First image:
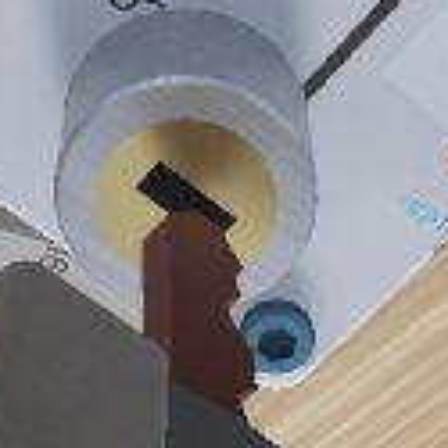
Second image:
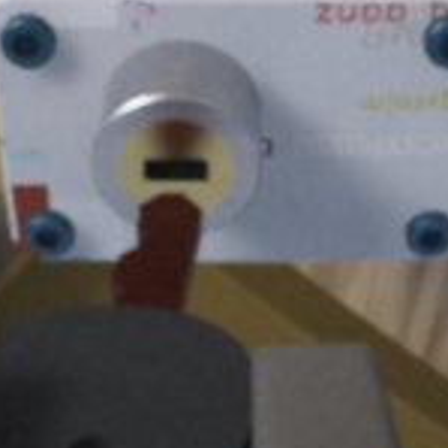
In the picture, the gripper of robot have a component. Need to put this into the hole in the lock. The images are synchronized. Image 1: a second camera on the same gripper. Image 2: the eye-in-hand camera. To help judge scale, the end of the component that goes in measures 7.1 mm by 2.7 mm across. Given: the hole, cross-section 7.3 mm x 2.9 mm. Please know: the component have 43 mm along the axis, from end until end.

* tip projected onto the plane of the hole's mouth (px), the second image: (176, 176)
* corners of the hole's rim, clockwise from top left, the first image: (159, 159), (238, 219), (212, 246), (134, 187)
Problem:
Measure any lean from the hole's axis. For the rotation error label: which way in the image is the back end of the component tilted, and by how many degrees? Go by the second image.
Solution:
Left, 6°
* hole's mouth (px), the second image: (175, 170)
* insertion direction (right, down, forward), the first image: [-0.06, -0.63, 0.78]
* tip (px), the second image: (173, 202)
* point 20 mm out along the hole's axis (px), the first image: (186, 356)
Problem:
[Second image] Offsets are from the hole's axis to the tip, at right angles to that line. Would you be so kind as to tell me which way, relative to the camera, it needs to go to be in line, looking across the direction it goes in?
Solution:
Toward the camera
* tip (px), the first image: (193, 230)
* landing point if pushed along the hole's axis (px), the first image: (193, 196)
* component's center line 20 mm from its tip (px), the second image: (139, 320)
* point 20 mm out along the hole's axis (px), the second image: (163, 289)
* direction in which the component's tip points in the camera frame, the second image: [0.09, -0.33, 0.94]
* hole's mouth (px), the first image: (186, 203)
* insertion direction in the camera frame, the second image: [0.00, -0.39, 0.92]
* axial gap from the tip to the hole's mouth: 5.0 mm
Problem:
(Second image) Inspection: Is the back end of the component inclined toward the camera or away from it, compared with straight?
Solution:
The back end is inclined 3° toward the camera.
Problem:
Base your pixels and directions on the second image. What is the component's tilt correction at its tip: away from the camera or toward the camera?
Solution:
The tip needs 3° toward the camera.
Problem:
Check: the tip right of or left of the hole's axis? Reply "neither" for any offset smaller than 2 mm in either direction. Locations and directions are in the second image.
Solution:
neither
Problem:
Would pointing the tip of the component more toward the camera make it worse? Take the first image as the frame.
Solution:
Yes
